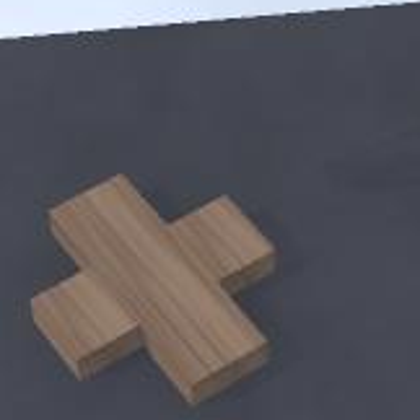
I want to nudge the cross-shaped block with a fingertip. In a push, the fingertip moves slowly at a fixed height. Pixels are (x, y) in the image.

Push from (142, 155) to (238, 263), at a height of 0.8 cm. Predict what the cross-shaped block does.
It slides, and turns clockwise by about 30° (seen from above).
